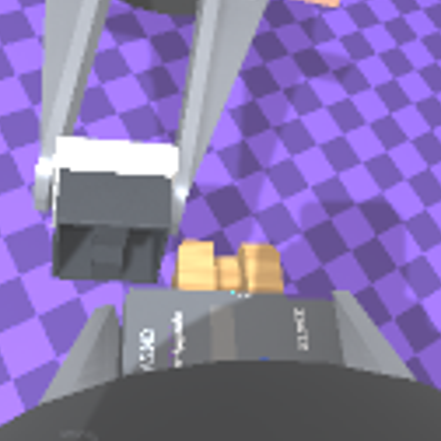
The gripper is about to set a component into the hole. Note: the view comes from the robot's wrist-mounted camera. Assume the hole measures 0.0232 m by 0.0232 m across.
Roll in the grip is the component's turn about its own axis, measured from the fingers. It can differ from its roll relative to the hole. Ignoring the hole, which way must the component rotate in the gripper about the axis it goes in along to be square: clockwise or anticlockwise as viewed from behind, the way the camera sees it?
anticlockwise

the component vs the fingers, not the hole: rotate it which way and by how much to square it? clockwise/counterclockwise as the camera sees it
counterclockwise, 11°

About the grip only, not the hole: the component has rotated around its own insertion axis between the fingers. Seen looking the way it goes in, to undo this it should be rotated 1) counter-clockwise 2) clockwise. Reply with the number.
1

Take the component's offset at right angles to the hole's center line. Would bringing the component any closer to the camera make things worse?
No

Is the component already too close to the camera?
No

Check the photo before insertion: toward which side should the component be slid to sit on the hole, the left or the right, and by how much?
The left, 26.3 mm

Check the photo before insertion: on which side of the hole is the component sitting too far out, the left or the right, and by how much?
The right, 26.3 mm

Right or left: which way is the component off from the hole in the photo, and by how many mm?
Right, 26.3 mm
